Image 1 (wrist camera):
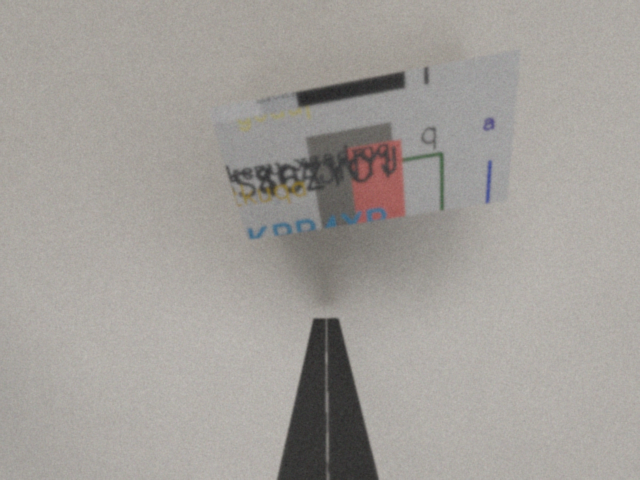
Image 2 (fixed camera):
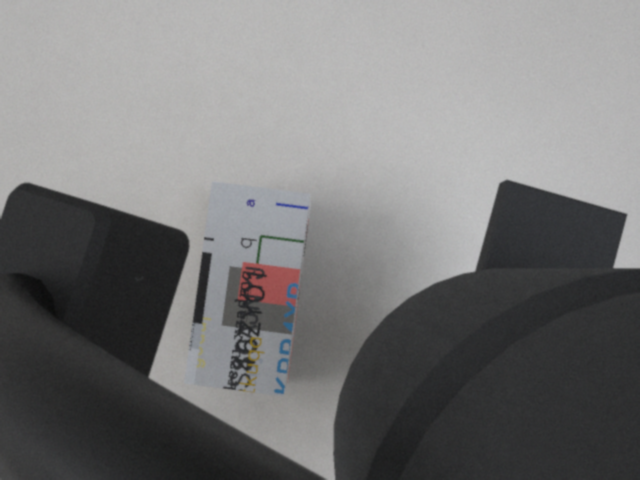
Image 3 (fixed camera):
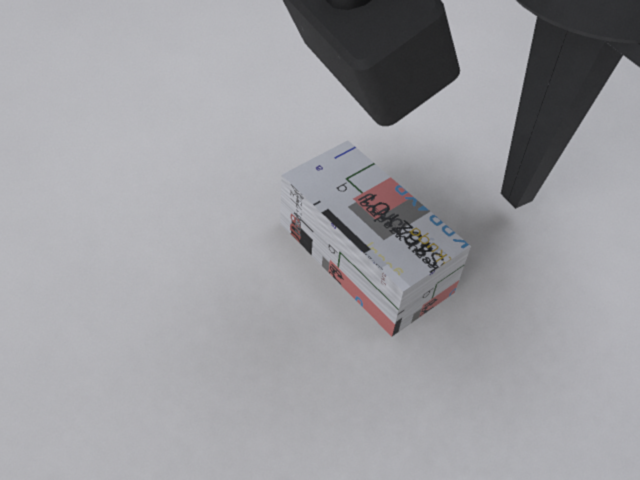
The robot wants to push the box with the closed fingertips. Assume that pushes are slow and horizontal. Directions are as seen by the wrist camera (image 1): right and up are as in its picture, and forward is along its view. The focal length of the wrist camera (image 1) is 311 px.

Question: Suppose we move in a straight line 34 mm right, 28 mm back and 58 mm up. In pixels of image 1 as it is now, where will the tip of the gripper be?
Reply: [461, 129]

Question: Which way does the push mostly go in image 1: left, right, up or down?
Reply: up

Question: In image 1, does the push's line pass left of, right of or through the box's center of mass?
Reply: Right of it

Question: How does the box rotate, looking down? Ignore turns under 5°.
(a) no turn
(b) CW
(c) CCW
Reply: c

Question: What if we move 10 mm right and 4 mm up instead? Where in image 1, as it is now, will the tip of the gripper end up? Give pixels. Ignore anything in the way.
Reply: [353, 312]

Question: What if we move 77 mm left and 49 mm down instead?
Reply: [102, 468]

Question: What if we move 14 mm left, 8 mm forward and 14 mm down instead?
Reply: [288, 356]
